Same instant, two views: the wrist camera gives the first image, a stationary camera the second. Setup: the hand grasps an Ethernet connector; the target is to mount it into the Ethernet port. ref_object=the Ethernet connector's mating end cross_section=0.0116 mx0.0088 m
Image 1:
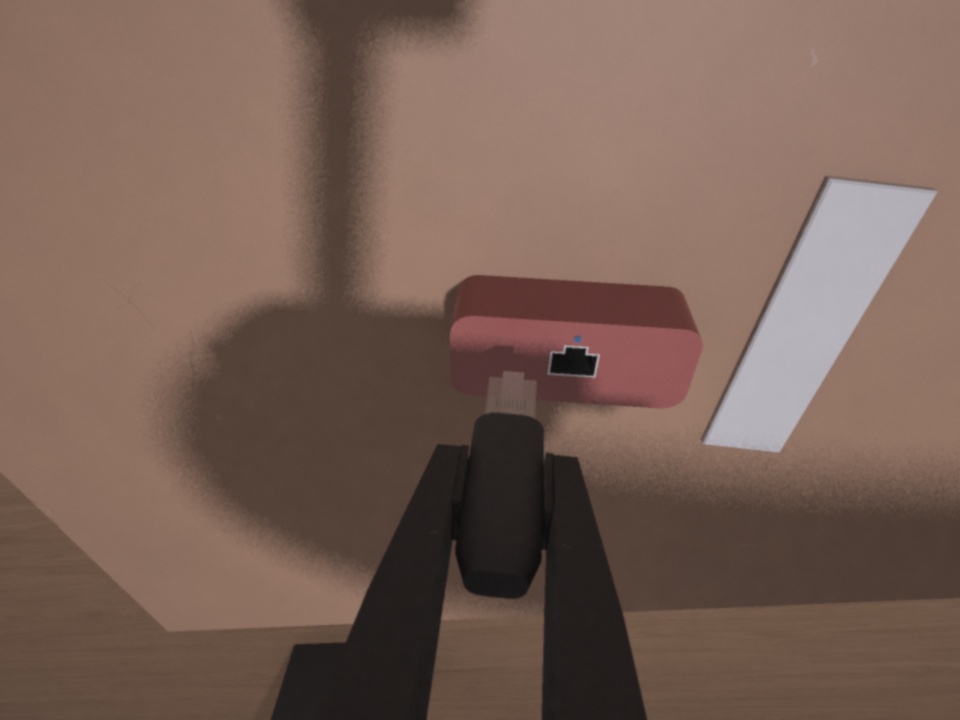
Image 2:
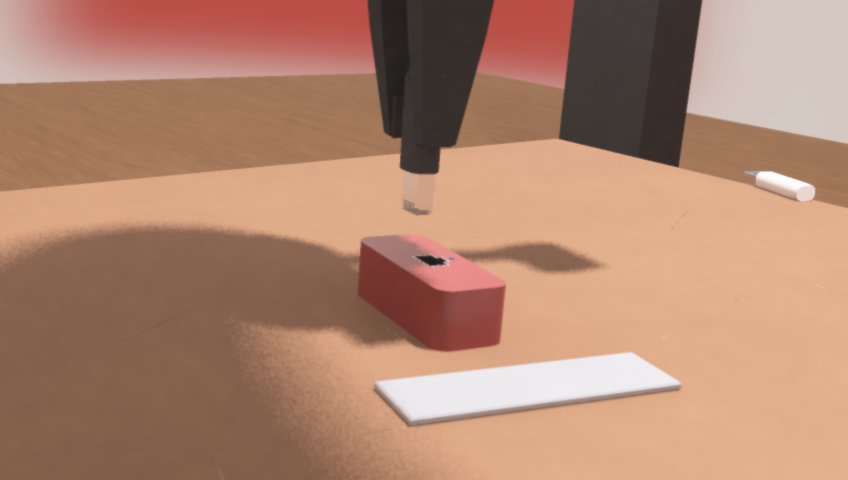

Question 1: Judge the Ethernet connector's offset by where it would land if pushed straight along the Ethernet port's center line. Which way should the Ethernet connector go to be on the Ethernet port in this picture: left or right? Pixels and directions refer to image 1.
right
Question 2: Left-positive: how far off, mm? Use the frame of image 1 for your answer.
16 mm
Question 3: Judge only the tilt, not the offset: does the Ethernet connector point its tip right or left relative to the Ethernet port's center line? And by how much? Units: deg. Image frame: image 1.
right, 1.9°
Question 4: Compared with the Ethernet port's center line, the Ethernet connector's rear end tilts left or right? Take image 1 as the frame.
left
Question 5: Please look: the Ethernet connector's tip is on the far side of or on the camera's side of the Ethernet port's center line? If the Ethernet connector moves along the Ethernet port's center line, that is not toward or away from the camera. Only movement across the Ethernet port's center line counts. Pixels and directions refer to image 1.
camera's side
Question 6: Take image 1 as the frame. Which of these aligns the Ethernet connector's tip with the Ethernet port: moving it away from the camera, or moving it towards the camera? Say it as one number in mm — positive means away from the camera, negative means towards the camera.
4
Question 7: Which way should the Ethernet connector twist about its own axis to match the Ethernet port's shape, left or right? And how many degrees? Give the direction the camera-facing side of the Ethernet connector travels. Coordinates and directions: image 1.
right, 0.2°
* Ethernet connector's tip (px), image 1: (512, 388)
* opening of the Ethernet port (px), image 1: (573, 364)
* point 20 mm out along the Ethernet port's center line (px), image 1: (578, 416)
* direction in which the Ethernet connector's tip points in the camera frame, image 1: [0.10, -0.61, 0.79]
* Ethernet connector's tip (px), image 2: (416, 211)
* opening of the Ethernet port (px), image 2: (430, 260)
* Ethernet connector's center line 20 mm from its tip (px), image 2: (419, 157)
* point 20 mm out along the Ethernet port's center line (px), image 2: (434, 205)
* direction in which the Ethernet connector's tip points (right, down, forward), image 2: [-0.07, 0.97, 0.23]
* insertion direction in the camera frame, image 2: [-0.07, 0.96, 0.27]
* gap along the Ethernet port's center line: 14 mm
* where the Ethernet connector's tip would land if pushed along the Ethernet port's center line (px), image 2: (413, 247)
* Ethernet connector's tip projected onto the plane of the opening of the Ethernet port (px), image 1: (513, 355)
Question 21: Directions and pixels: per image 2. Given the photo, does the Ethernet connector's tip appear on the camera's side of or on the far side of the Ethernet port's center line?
far side
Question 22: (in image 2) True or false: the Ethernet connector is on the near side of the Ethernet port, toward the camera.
False
